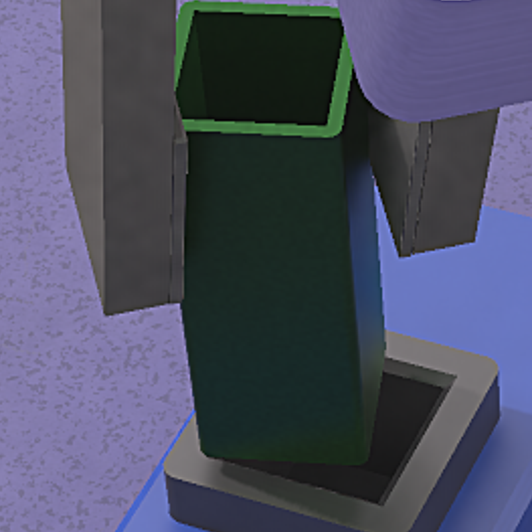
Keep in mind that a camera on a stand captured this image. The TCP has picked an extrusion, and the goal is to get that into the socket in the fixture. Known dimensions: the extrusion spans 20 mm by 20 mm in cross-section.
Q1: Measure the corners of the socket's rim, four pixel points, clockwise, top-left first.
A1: (290, 339), (443, 380), (377, 496), (219, 452)
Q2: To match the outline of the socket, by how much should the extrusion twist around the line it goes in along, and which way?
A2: Clockwise, 16°.
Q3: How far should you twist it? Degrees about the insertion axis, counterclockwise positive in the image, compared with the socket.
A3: -16
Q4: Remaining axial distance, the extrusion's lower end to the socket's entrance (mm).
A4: 3 mm
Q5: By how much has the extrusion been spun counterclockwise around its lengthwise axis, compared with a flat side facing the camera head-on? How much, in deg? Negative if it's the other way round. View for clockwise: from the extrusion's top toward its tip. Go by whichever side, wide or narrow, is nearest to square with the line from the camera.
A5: -12
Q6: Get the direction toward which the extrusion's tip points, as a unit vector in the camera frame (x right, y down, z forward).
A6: [0.04, 0.66, 0.75]
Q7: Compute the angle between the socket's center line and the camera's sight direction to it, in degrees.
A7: 44
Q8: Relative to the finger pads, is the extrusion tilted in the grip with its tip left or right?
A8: Right
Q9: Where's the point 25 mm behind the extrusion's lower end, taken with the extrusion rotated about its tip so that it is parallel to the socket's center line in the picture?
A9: (279, 241)
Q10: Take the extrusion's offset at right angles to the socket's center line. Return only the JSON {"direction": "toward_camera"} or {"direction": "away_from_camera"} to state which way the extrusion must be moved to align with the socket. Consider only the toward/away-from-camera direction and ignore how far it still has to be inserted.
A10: {"direction": "toward_camera"}
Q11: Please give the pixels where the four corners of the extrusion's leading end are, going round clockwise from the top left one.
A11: (223, 329), (387, 338), (367, 466), (198, 456)
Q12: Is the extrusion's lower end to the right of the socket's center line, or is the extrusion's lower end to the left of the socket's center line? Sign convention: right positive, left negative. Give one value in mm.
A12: -4
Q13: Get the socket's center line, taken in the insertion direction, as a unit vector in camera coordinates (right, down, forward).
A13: [0.04, 0.71, 0.70]
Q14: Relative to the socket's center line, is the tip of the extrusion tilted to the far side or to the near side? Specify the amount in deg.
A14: 4° to the far side
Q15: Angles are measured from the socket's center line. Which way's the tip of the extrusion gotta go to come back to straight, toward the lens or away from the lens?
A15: Toward
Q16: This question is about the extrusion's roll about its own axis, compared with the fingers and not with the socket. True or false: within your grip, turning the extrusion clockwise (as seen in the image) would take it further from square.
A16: True
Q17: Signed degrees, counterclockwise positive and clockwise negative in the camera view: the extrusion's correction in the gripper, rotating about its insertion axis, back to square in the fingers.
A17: 22°
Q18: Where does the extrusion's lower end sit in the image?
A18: (294, 396)
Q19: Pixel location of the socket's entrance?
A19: (332, 416)
